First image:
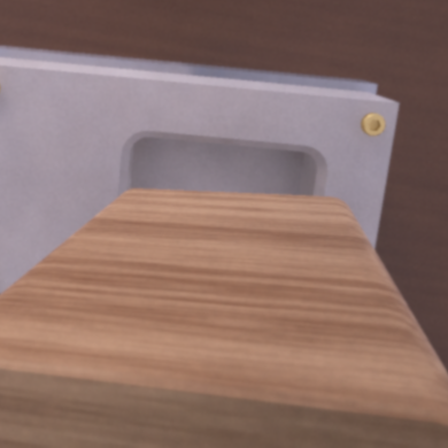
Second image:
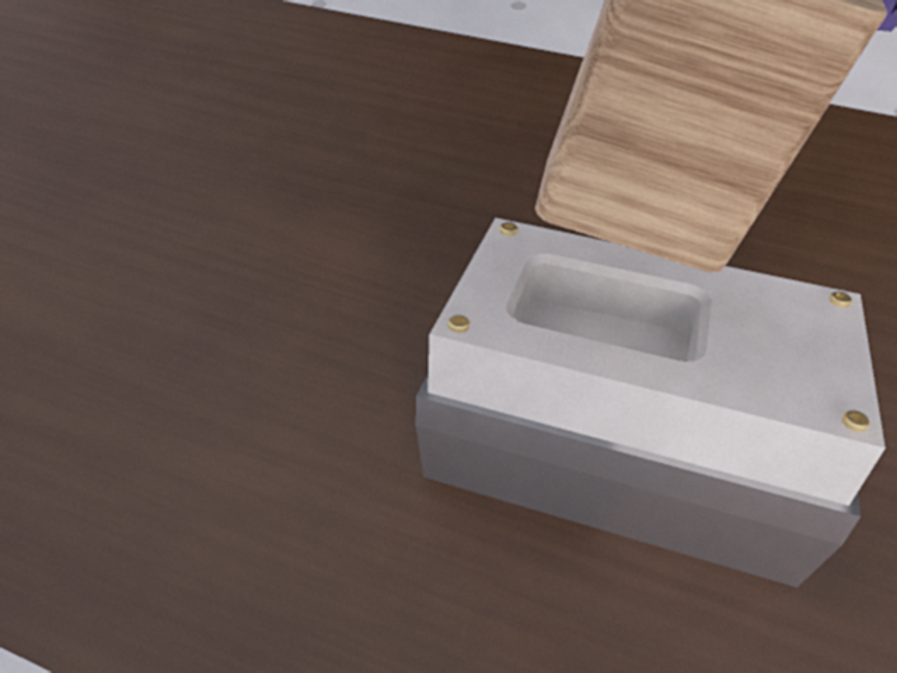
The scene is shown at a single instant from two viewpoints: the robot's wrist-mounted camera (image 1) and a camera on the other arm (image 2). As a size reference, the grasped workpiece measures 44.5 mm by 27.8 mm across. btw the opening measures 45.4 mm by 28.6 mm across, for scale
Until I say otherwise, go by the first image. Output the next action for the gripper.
Tilt the grasped workpiece's rear end 9.1° right and 7.6° farther from the camera, pivoting on its leading end. Twist it 6.2° clockwise, as seen from its rear end. Move the grasped workpiece 0.9 mm right and 2.6 mm closer to the camera. Then slide it straight in.
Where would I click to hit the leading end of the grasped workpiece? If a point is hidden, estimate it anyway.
x=229, y=262
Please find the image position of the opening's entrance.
x=219, y=203
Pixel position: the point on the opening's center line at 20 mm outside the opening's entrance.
x=228, y=238
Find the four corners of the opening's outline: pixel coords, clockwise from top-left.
x=130, y=137, x=321, y=155, x=305, y=268, x=121, y=250
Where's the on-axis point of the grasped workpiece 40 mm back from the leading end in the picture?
x=202, y=393
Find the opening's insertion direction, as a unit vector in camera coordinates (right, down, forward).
[0.02, -0.16, 0.99]
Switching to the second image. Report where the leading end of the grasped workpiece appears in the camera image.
x=631, y=212
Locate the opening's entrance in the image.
x=610, y=303
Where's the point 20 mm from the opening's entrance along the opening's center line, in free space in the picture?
x=625, y=236
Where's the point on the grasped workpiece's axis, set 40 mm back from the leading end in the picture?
x=707, y=54
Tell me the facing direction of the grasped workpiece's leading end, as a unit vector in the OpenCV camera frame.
[-0.20, 0.66, 0.72]
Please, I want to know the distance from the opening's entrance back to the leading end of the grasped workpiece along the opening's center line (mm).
25.0 mm
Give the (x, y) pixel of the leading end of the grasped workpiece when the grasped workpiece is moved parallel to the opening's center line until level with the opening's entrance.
x=611, y=297
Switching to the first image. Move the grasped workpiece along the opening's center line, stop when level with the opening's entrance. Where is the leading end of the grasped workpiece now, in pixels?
x=218, y=214
